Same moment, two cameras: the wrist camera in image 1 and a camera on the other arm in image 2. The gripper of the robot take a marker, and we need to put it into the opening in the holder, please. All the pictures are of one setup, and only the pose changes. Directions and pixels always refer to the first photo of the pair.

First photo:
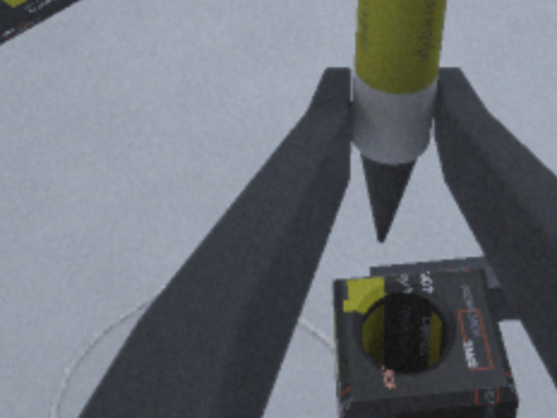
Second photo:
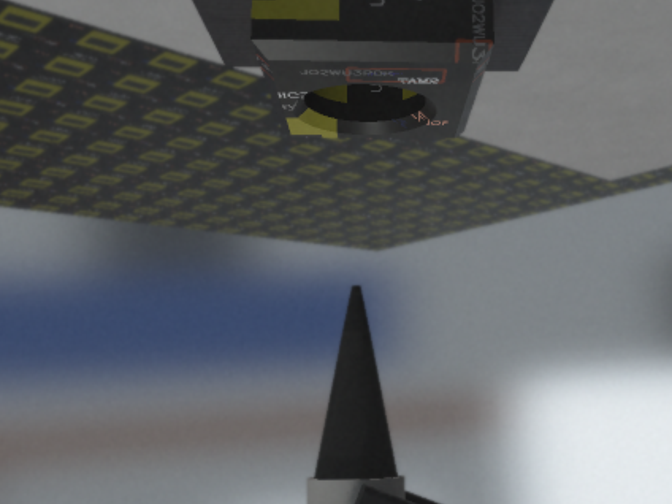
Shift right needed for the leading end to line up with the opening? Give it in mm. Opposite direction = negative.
6
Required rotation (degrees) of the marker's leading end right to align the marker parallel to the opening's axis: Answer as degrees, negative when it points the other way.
3
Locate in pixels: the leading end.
(381, 240)
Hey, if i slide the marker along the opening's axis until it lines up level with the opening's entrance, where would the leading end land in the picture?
(379, 322)

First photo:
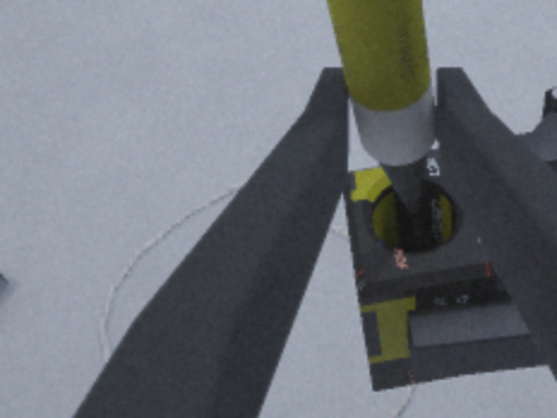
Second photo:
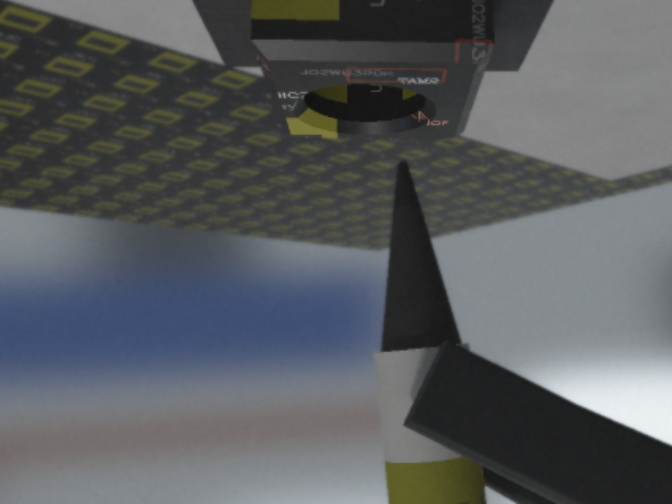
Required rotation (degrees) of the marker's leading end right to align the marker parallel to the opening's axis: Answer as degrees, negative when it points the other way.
-3
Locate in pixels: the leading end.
(412, 210)
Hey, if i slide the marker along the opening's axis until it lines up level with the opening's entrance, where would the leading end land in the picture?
(414, 232)

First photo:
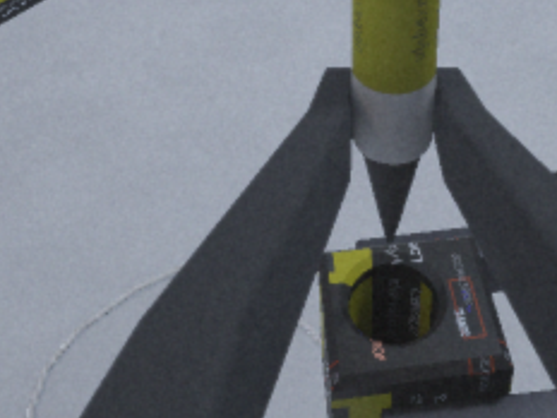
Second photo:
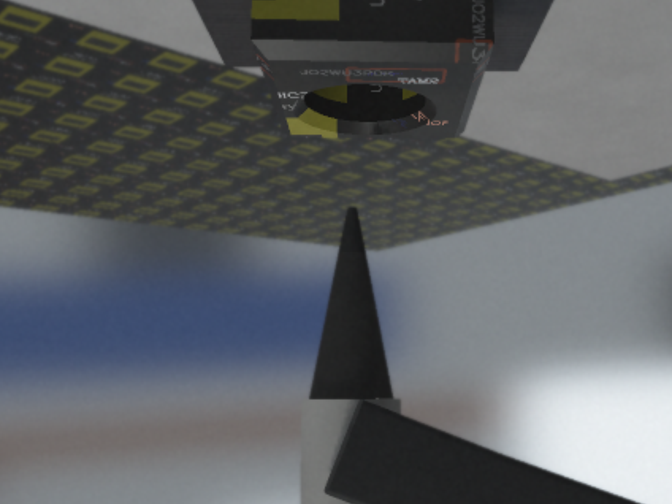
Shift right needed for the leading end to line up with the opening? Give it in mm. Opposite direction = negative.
1
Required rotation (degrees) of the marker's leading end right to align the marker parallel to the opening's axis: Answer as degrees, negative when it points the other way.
0
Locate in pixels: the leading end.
(389, 240)
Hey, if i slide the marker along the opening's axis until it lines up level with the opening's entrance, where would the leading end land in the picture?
(388, 289)

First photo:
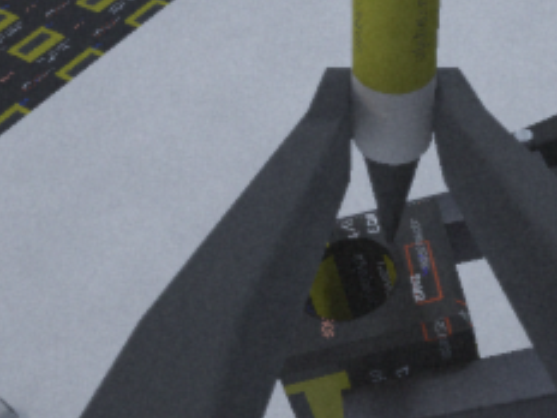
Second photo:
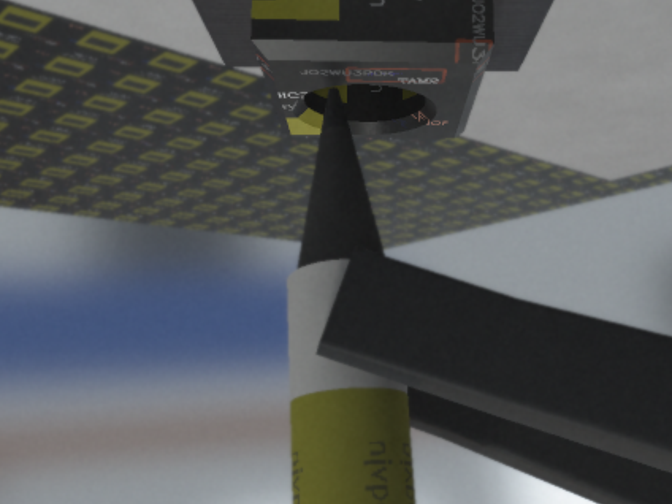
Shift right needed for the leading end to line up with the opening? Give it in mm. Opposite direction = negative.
-11
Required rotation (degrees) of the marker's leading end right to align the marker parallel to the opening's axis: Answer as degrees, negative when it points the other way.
11
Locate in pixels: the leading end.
(389, 240)
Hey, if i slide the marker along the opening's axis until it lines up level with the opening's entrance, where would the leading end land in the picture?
(390, 241)

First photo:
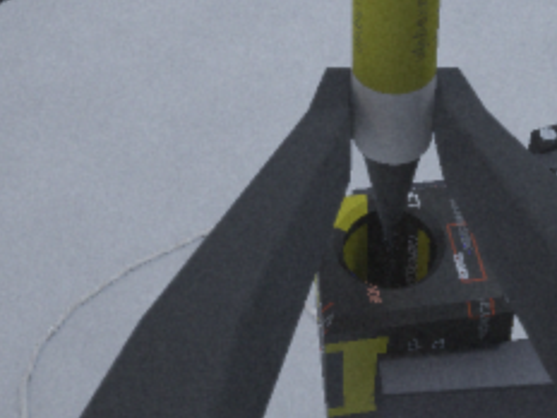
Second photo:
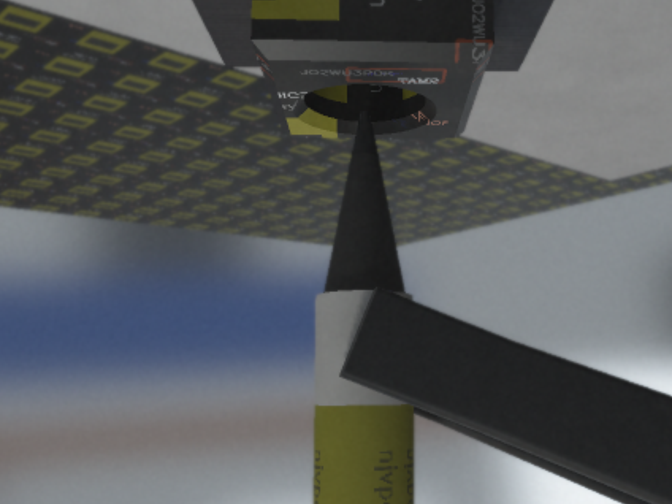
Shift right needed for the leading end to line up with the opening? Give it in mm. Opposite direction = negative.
0
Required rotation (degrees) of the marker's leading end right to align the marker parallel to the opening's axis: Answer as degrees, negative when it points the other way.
0
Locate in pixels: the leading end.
(389, 240)
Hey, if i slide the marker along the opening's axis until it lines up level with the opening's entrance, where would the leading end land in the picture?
(389, 241)

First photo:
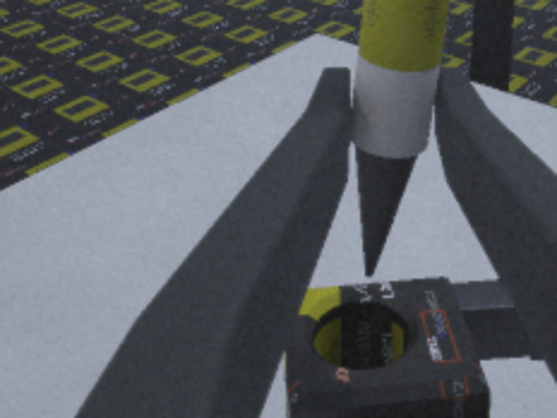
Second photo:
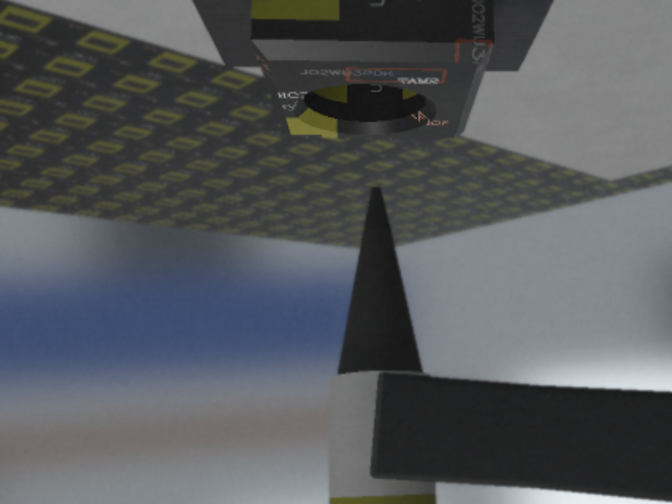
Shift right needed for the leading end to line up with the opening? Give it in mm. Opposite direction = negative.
-2
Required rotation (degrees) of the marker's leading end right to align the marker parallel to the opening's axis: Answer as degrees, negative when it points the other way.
7
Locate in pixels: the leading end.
(369, 275)
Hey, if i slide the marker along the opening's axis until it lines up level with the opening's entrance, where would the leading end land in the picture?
(368, 331)
